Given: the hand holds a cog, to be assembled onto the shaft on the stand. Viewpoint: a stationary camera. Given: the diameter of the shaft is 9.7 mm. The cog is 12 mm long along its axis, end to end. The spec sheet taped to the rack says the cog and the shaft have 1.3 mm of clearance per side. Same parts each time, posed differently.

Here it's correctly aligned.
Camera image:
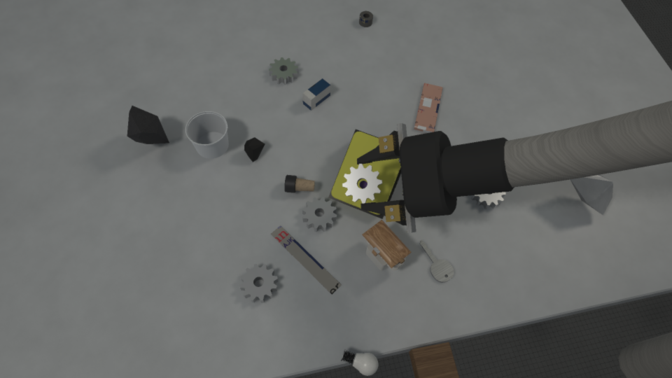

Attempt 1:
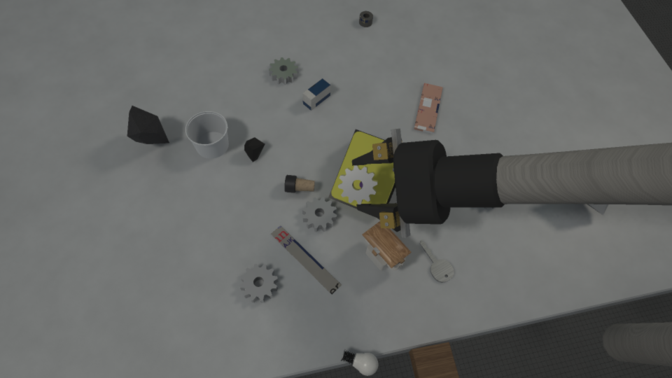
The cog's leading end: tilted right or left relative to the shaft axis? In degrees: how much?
1° right

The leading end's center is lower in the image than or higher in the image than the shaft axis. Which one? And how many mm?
0.8 mm higher

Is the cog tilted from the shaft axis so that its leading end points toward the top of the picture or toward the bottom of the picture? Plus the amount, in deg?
11° up

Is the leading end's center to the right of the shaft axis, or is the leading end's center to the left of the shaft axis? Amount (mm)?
5.2 mm left

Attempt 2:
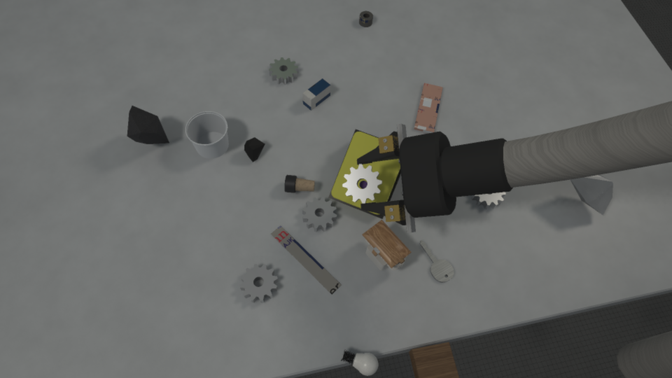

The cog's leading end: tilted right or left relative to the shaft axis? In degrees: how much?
0°

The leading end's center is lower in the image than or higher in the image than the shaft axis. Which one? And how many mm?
0.0 mm

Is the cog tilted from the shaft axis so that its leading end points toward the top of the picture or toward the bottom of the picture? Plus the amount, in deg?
0°

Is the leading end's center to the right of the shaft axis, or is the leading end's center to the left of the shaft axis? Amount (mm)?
0.3 mm left

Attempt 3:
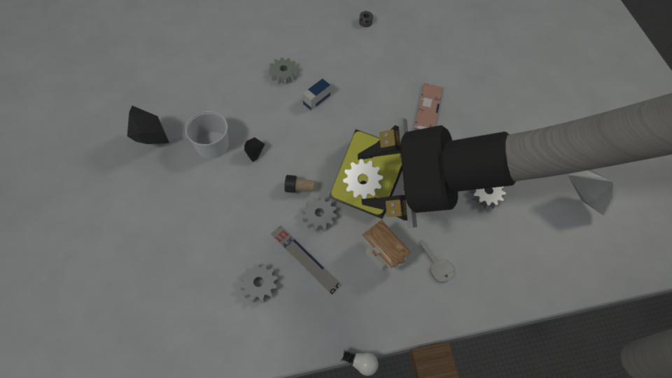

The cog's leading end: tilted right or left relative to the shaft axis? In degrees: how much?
0°

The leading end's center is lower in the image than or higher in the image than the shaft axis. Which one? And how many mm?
5.7 mm higher

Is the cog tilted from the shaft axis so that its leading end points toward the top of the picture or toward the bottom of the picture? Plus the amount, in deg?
4° up

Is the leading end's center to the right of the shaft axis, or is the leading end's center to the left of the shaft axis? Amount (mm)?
1.1 mm right

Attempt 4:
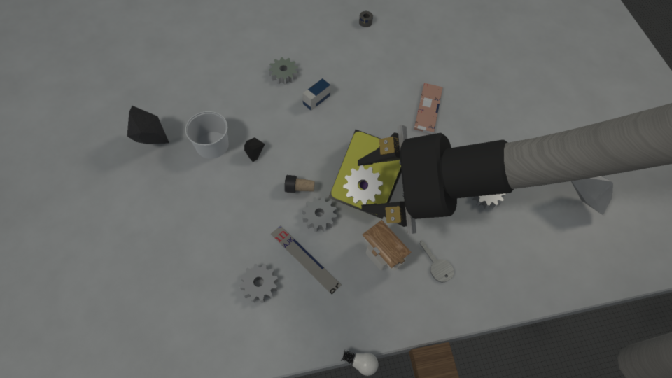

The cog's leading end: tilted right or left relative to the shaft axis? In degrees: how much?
1° left

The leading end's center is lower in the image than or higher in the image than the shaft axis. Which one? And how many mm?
1.5 mm lower

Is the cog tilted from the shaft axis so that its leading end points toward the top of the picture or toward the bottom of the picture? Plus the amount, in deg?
1° down

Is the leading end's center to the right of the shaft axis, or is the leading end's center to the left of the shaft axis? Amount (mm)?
0.4 mm right

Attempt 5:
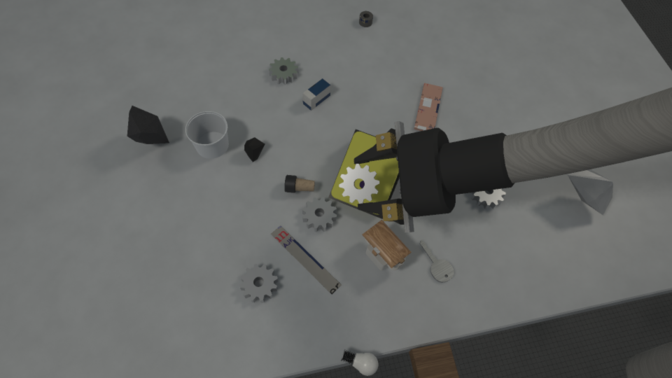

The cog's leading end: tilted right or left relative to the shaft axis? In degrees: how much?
0°

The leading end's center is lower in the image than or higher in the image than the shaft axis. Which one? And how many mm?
0.2 mm lower

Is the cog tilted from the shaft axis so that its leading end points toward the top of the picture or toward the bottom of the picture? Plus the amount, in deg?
5° up

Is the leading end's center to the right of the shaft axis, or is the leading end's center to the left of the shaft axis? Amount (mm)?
2.5 mm left

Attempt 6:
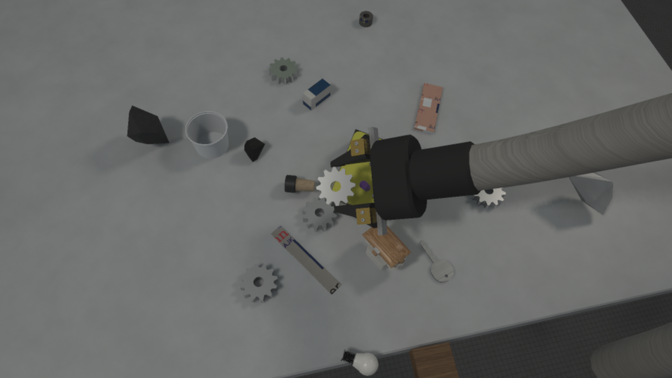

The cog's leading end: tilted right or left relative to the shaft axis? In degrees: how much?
4° left

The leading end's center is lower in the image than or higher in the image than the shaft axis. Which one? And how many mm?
2.6 mm lower

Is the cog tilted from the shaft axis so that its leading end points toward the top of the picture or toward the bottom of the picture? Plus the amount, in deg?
2° up

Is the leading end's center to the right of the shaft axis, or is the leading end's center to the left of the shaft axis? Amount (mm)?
31.5 mm left

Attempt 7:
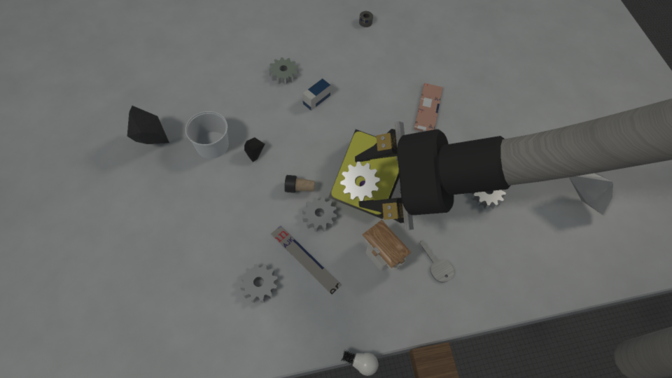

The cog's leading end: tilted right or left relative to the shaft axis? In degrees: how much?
0°

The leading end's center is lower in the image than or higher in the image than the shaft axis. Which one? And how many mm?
2.7 mm higher

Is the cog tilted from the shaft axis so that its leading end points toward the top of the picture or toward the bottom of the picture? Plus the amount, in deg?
1° down

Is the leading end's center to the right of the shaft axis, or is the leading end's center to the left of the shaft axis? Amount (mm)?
2.5 mm left
